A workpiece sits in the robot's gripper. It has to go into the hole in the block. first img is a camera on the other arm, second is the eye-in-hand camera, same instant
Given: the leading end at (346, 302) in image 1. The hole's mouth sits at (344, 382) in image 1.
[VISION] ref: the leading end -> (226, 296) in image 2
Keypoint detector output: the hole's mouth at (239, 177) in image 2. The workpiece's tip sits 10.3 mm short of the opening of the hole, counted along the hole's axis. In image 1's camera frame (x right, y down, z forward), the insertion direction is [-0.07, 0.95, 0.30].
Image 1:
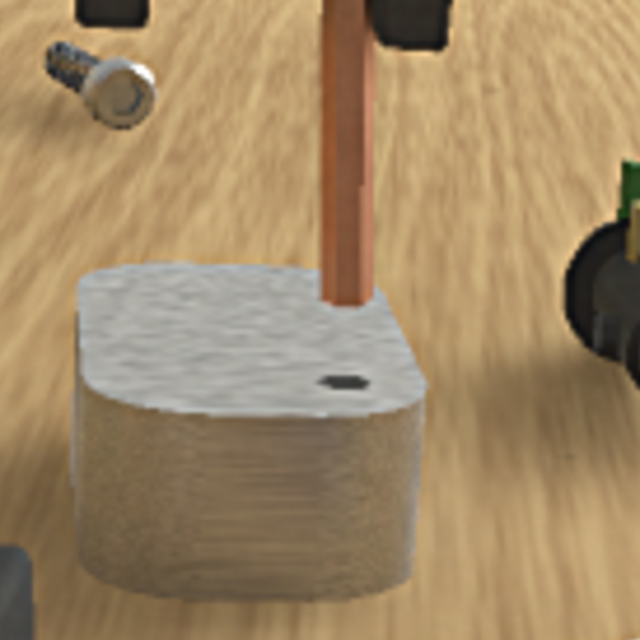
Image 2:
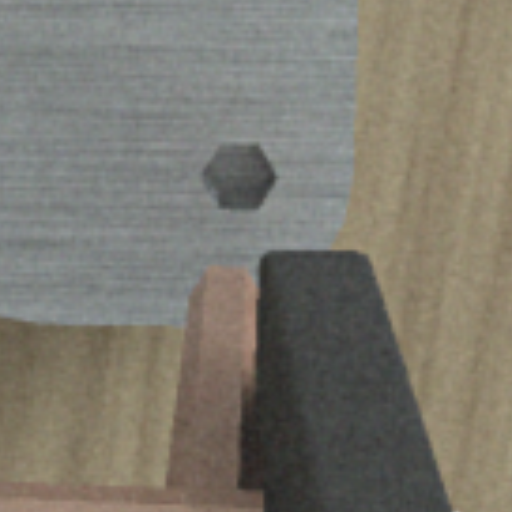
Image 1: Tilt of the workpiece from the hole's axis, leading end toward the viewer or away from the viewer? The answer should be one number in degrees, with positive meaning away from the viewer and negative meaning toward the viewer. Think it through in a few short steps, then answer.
If it were straight, the workpiece would be seen about 75° from end-on
It's seen about 75° from end-on
Its rear end leans 75 - 75 = 0°
So: 0
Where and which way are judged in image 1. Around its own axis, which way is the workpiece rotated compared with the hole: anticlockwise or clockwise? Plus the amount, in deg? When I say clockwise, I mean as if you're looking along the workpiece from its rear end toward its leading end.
0°
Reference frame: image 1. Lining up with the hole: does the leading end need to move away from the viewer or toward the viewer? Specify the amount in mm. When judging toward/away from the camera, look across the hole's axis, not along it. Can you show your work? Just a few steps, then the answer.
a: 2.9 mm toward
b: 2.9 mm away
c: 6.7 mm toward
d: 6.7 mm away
Leading end at (346, 302), hole at (344, 382)
Gap along the axis ≈ 10.3 mm
Pushed straight in, it lands at (340, 401)
Its miss has a component of 19.4 px toward the viewer
Scale that way ≈ 2.88 px/mm
Offset = 19.4 / 2.88 = 6.7 mm
So: d
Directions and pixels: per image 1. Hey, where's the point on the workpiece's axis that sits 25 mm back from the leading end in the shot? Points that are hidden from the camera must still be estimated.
(348, 51)
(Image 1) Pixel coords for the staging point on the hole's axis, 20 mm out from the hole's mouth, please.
(355, 192)
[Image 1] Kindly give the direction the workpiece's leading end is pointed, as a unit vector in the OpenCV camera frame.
[-0.02, 0.95, 0.30]
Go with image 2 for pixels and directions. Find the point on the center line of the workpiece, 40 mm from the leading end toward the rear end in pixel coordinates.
(214, 474)
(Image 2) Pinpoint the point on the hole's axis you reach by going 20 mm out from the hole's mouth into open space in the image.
(250, 236)
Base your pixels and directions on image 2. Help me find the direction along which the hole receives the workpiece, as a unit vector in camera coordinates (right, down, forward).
[0.03, -0.18, 0.98]
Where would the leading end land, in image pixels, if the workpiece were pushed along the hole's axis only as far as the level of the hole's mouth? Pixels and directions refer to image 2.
(221, 262)
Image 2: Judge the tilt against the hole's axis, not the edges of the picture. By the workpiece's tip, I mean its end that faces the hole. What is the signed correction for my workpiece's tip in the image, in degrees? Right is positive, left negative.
-3°
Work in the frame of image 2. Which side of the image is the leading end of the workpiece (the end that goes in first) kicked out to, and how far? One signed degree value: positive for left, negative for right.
-3°
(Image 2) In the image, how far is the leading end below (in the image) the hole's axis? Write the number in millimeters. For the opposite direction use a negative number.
6.6
